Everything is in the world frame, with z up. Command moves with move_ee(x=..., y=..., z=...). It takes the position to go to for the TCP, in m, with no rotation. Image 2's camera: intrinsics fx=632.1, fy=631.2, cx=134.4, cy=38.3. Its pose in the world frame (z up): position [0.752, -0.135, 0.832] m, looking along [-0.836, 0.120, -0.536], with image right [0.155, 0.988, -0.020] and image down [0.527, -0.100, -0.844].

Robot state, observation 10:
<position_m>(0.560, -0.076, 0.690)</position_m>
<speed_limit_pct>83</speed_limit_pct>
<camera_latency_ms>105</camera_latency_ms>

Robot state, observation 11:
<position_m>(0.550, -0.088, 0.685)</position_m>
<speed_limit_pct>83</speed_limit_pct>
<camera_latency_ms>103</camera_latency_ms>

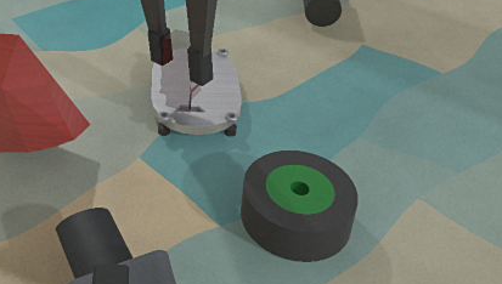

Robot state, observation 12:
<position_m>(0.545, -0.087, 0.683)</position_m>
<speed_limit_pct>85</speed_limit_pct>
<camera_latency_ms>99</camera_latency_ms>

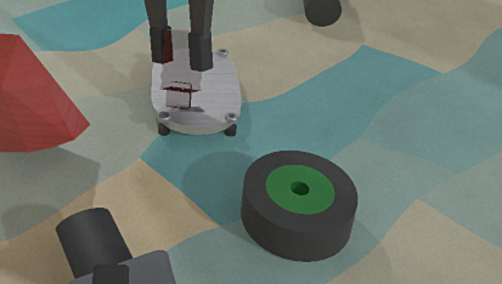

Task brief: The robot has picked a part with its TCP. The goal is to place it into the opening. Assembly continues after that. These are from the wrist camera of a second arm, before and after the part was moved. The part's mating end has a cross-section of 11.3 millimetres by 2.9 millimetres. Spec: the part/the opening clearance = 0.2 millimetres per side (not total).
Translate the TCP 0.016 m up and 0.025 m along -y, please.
move_ee(x=0.545, y=-0.112, z=0.699)
